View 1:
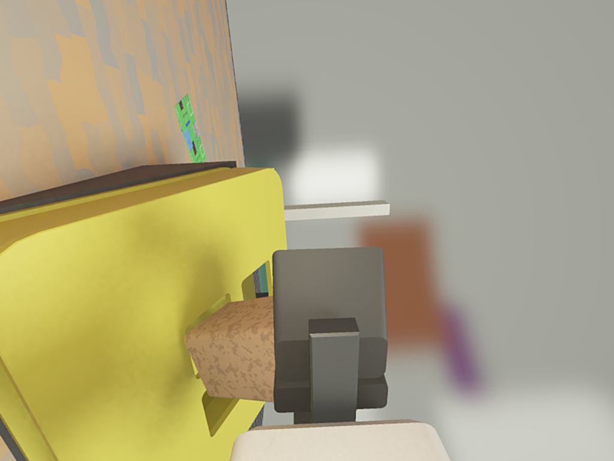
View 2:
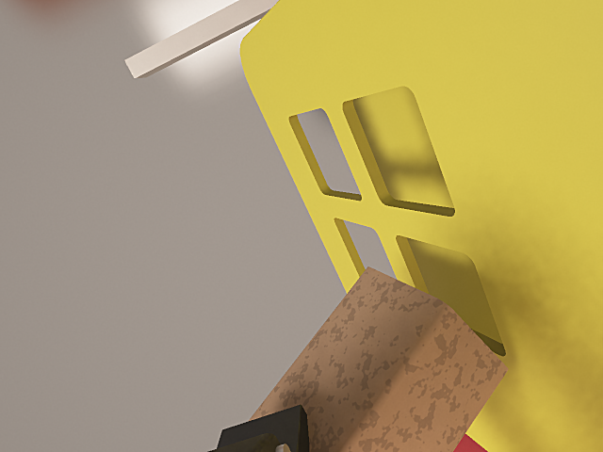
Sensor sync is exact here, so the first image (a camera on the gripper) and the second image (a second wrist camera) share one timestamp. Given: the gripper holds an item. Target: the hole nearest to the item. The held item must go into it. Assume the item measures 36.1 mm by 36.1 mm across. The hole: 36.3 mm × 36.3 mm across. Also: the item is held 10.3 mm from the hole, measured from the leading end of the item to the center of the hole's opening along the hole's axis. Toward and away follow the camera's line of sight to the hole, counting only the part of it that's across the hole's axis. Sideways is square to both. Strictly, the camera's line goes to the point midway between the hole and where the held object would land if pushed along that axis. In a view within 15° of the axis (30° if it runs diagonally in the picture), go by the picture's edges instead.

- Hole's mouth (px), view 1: (214, 334)
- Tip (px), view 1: (221, 345)
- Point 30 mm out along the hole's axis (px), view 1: (257, 347)
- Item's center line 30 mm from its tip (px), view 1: (262, 344)
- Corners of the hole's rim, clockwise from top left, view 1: (183, 328), (229, 291), (237, 338), (196, 382)
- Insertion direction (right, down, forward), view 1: [-0.91, -0.10, 0.39]
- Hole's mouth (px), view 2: (446, 291)
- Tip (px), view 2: (433, 315)
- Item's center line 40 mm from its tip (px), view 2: (351, 427)
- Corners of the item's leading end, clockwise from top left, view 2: (364, 264), (446, 302), (512, 373), (424, 323)
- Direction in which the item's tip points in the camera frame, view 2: [0.63, -0.76, 0.16]
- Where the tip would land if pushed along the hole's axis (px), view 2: (458, 296)
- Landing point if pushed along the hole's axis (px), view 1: (207, 340)
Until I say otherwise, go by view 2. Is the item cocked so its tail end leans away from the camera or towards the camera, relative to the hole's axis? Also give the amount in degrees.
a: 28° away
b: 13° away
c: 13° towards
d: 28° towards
b
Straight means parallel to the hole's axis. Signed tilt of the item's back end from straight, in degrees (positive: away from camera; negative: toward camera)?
+13°
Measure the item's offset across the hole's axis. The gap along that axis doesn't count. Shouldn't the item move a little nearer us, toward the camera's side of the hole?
No
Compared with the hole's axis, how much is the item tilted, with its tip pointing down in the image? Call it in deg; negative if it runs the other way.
-16
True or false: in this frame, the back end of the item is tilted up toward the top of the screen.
False
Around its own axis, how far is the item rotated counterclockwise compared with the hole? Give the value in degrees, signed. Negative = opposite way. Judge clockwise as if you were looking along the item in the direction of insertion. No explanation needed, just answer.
-3
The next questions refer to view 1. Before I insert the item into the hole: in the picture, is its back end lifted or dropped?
Lifted
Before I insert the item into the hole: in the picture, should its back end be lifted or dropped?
Dropped
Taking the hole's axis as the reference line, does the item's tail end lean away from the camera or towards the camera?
Towards
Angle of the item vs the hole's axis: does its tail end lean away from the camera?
No
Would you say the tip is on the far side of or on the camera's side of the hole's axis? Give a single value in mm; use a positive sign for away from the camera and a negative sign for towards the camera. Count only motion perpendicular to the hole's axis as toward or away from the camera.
-3.6
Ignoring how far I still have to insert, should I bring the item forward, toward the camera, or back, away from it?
I should bring it back.
